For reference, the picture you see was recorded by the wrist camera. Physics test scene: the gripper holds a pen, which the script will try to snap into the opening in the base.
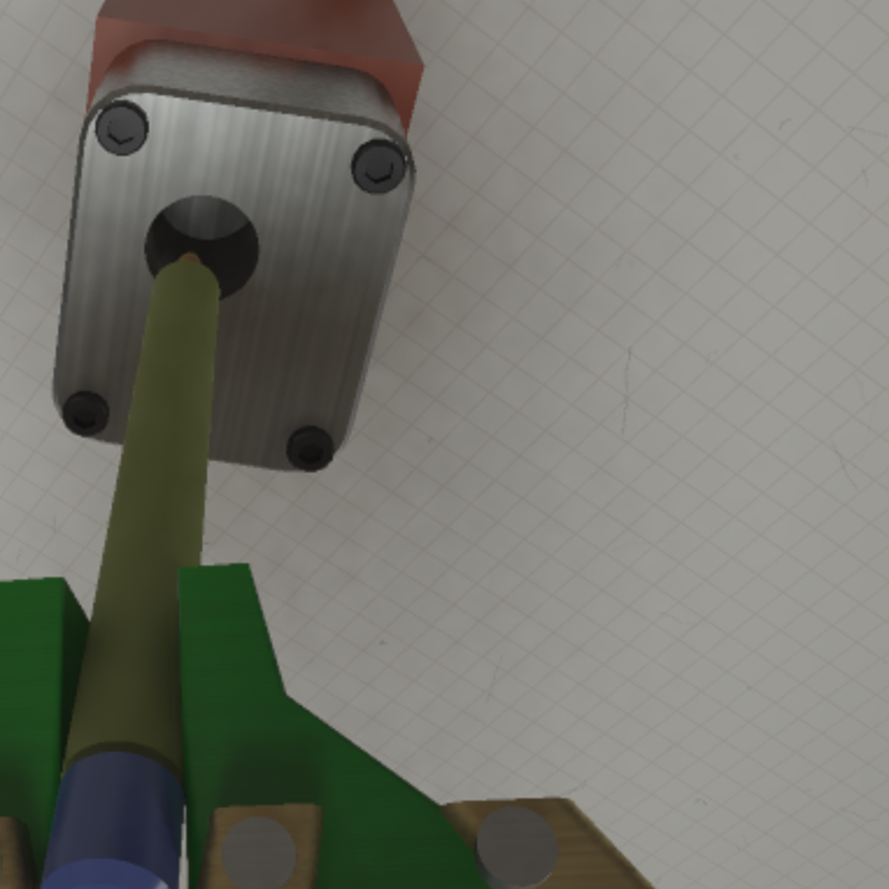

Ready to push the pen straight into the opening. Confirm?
Yes. It's lined up and straight, so push it straight in.
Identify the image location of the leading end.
(190, 252)
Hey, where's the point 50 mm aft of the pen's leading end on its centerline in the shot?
(166, 442)
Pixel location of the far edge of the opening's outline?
(195, 302)
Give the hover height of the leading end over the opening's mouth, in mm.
1.8 mm
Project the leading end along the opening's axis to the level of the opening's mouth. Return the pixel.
(191, 247)
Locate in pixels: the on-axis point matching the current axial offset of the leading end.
(201, 255)
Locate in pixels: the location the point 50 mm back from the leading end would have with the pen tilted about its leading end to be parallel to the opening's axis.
(167, 442)
